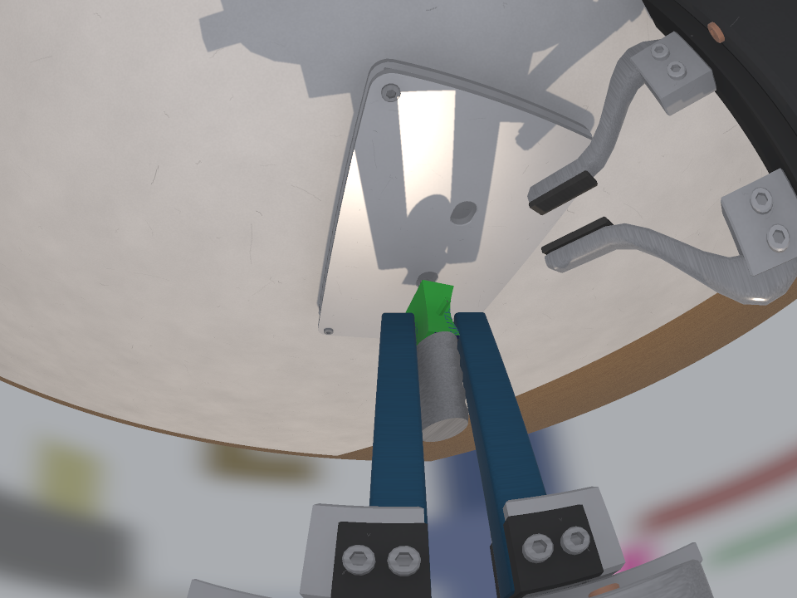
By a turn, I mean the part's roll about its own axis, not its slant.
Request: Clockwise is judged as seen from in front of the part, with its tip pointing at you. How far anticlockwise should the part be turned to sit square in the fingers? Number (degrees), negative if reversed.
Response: -17
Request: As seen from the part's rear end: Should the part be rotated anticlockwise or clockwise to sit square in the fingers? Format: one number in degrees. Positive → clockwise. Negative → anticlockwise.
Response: -17
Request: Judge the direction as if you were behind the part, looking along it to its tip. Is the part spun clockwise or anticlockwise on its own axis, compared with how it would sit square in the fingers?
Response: Clockwise
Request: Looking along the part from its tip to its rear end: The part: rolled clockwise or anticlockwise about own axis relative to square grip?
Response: Anticlockwise
